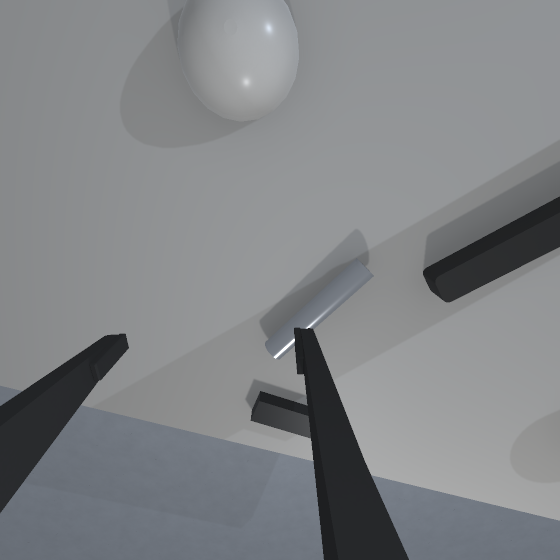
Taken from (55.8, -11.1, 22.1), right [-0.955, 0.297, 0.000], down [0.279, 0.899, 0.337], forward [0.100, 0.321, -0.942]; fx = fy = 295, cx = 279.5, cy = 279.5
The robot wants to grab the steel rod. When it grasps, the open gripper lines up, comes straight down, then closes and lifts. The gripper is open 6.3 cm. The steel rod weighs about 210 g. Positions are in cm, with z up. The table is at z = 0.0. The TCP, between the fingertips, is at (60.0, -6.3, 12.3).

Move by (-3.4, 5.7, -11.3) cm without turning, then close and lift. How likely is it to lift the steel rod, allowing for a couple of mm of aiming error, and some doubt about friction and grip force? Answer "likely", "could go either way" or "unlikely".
could go either way

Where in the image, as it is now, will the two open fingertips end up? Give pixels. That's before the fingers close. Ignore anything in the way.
(269, 314) and (349, 311)

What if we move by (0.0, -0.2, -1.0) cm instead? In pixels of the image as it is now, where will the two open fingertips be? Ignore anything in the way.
(136, 322) and (291, 317)

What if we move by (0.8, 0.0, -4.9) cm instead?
(158, 296) and (275, 292)

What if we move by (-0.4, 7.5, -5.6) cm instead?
(230, 390) and (329, 387)

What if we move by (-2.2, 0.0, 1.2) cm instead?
(170, 341) and (359, 335)

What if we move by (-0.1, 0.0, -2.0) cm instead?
(151, 315) and (294, 311)

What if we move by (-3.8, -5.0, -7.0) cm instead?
(213, 174) and (331, 170)

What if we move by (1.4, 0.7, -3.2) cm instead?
(139, 326) and (267, 321)

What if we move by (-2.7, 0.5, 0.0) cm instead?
(200, 333) and (369, 327)
